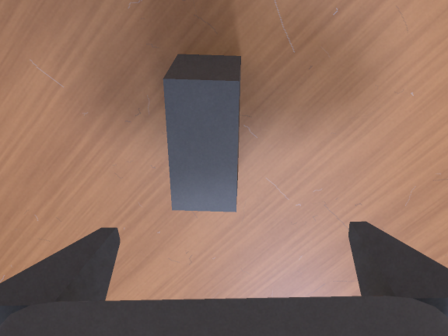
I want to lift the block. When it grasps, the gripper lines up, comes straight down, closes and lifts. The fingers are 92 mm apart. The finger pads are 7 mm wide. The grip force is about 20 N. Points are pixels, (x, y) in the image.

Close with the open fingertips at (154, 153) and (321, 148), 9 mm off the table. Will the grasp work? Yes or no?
Yes
